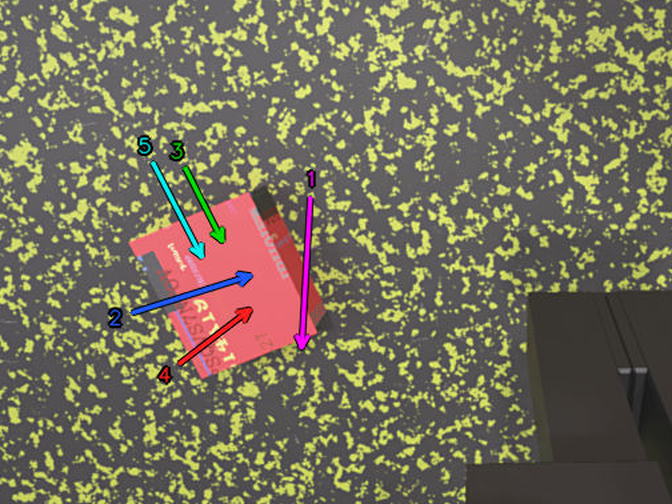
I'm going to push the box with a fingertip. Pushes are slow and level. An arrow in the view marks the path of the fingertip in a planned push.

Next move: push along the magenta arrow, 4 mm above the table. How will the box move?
It slides, and turns clockwise by about 25° (seen from above).

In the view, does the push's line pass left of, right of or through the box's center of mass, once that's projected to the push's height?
Right of it

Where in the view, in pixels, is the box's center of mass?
[234, 280]

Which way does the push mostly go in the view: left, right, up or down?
down
